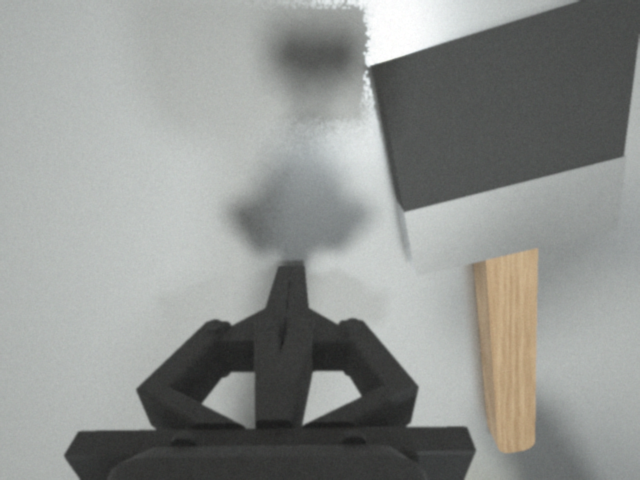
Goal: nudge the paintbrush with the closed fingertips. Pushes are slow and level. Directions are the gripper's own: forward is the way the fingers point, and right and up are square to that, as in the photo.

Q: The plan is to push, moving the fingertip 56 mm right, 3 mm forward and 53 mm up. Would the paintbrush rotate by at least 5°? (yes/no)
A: yes

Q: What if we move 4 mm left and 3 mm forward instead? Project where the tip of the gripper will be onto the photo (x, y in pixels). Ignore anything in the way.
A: (282, 276)
